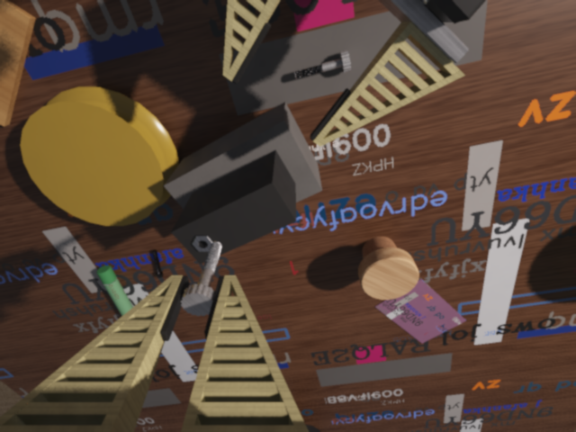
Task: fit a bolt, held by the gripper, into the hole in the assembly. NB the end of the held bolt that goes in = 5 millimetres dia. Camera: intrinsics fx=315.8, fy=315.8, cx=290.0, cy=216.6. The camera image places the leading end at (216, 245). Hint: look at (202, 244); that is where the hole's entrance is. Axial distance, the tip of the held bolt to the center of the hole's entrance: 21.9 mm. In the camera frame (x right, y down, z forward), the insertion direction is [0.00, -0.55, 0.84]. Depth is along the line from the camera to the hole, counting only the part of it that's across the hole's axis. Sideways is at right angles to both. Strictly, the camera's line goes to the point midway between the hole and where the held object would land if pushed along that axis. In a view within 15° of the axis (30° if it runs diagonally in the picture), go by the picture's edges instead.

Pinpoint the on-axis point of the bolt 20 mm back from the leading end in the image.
(206, 277)

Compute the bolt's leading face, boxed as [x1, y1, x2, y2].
[210, 241, 221, 250]

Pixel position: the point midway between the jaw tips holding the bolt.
(204, 279)

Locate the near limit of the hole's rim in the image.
(204, 240)

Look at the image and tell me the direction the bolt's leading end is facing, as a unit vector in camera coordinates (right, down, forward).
[0.00, -0.55, 0.84]

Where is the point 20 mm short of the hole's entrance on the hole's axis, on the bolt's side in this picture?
(193, 270)

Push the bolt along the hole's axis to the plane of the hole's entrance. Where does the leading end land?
(224, 218)

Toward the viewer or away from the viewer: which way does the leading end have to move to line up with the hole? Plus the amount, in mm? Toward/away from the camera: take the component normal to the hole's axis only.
20.4 mm away

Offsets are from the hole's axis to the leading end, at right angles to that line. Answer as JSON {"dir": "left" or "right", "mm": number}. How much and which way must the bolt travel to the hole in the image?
{"dir": "left", "mm": 6.3}

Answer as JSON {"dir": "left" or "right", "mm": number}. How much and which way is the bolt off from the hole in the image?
{"dir": "right", "mm": 6.3}
